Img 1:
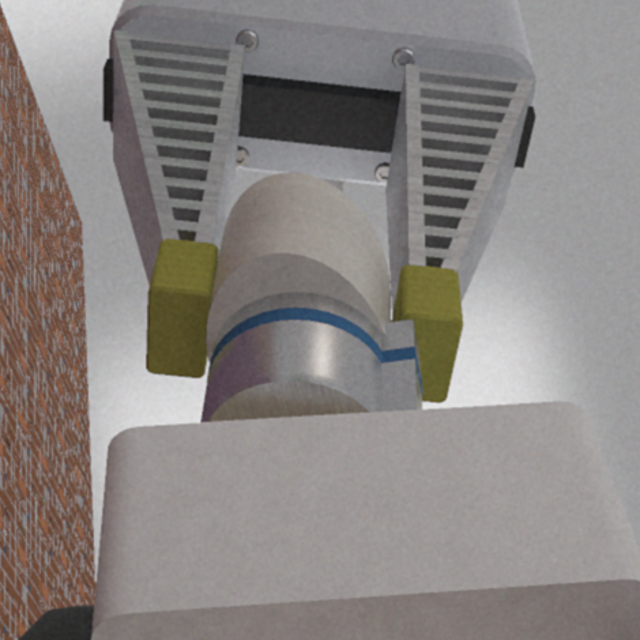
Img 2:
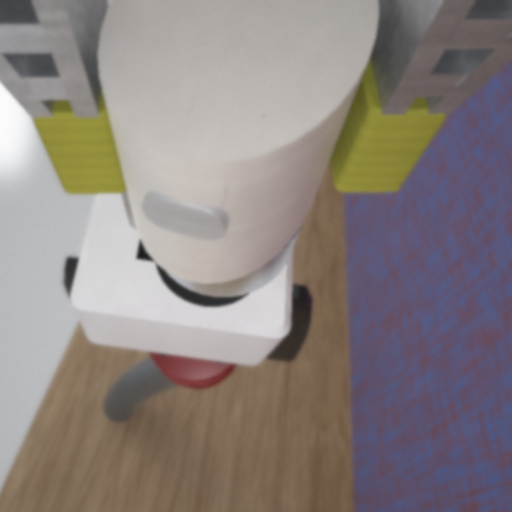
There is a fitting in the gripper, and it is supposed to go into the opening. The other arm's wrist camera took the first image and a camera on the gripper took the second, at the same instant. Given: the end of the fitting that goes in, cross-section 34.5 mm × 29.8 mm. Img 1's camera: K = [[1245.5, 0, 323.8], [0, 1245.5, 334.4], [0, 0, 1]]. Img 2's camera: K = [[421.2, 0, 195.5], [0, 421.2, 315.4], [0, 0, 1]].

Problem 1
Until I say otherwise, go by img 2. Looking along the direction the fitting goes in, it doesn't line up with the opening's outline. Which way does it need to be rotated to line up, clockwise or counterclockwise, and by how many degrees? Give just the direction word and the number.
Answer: counterclockwise 11
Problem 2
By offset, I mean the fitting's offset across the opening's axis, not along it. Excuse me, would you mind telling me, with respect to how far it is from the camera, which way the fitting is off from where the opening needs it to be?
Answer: Too near the camera
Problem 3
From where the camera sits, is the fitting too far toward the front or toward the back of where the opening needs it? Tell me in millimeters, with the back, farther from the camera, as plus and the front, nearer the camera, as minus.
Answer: -8.9 mm
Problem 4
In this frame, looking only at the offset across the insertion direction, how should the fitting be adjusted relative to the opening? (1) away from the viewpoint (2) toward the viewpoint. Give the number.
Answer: 1
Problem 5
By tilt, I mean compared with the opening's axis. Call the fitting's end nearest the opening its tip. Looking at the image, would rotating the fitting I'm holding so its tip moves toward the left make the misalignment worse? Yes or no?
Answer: No
